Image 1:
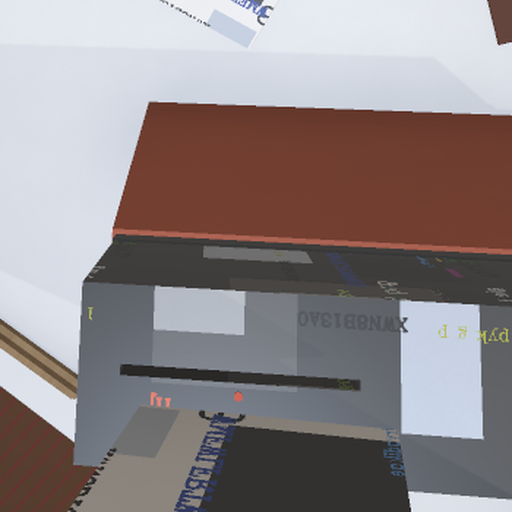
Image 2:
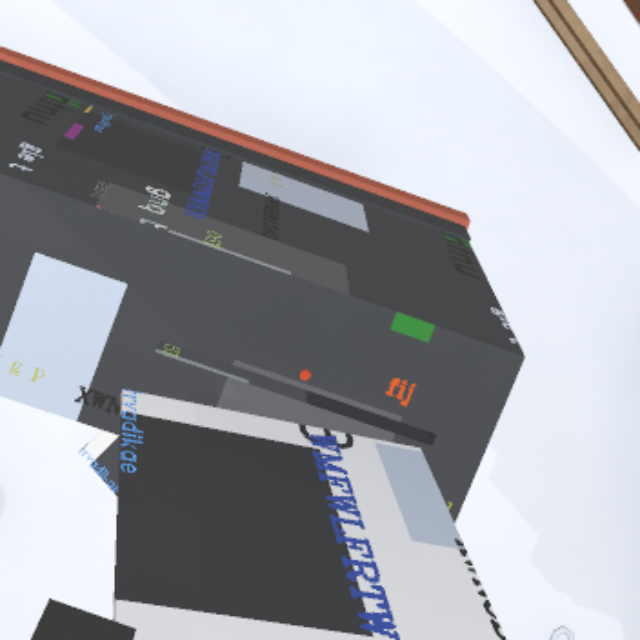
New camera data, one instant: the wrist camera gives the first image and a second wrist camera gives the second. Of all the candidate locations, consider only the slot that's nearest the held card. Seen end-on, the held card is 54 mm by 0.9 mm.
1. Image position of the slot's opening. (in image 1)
[238, 377]
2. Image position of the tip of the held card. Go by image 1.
[264, 418]
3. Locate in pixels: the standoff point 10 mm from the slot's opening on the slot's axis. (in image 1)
[239, 393]
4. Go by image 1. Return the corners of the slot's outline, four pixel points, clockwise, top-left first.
[120, 363], [360, 379], [360, 391], [119, 375]
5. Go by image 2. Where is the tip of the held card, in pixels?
[276, 421]
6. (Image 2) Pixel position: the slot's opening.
[297, 393]
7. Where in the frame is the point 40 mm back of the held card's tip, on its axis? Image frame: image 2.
[319, 613]
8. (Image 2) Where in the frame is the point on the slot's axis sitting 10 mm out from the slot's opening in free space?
[298, 424]
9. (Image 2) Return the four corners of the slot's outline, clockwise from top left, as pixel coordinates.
[159, 340], [436, 434], [432, 446], [155, 351]
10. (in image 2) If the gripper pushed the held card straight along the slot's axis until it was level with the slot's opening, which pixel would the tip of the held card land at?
[277, 372]
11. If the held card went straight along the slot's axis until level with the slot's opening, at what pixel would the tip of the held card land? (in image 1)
[259, 390]
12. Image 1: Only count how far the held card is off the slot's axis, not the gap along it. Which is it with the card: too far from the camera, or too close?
Too far from the camera, 3 mm.
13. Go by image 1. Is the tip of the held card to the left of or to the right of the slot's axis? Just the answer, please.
right
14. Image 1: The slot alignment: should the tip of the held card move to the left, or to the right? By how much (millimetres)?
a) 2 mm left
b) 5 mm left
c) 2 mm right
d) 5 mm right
b
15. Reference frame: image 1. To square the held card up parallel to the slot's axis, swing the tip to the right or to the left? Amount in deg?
left, 9°
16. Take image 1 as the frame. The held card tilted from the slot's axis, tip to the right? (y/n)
yes
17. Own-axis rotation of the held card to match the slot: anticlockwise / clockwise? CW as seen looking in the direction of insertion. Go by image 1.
clockwise
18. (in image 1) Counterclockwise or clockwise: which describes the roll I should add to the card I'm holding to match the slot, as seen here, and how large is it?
Clockwise, 2°.
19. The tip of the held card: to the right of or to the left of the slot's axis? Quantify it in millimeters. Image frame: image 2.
left, 4 mm
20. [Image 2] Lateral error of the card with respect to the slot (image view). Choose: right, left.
Left
